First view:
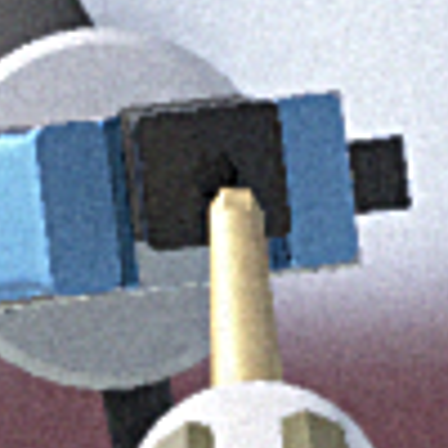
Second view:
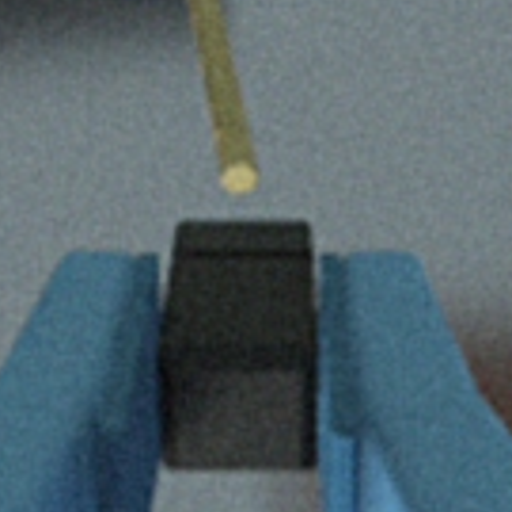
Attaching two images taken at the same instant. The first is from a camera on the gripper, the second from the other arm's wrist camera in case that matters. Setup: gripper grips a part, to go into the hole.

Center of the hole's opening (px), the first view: x=215, y=176
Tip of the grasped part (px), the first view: x=235, y=210
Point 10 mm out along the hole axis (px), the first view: x=227, y=182
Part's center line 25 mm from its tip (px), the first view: x=240, y=272
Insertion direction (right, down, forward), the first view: [-0.13, -0.08, 0.99]
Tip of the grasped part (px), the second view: x=240, y=178
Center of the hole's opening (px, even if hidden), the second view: x=244, y=276
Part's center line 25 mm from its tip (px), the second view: x=221, y=87
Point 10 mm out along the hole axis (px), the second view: x=246, y=236
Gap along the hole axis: 22.7 mm
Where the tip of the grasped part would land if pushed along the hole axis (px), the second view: x=235, y=262
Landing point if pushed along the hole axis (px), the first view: x=207, y=194
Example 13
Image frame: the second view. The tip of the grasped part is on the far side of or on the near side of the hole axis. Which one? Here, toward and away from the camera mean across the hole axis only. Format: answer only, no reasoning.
Near side
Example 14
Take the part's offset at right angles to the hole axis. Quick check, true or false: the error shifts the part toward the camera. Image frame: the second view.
True
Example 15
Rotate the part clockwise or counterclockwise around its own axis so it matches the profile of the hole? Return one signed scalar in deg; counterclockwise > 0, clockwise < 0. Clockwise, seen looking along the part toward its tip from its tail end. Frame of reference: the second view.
8
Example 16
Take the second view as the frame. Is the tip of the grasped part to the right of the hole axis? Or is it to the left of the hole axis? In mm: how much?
1.1 mm left
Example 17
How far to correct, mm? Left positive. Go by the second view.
-1.1 mm
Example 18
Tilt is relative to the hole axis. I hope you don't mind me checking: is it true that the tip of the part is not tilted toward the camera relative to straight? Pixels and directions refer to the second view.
Yes
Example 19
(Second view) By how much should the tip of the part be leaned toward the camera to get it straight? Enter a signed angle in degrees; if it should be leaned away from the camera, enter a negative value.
7°
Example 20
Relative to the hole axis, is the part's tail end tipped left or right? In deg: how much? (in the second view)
8 deg left
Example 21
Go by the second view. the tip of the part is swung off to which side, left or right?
right
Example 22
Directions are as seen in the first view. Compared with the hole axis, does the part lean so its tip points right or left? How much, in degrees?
7 deg right
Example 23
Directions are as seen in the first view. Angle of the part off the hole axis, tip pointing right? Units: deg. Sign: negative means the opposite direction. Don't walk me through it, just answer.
7
